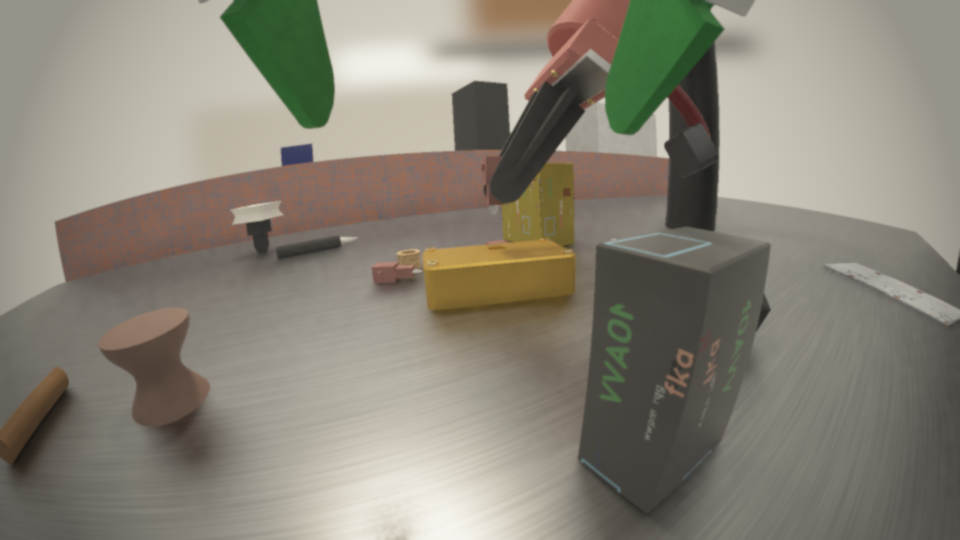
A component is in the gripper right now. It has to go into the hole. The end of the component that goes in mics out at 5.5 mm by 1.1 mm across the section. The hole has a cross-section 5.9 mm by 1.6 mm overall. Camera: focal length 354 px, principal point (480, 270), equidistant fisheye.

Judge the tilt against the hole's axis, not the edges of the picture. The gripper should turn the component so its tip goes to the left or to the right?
So the tip goes to the right.
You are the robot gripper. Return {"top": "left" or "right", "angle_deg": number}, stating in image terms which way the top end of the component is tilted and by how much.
{"top": "right", "angle_deg": 3}
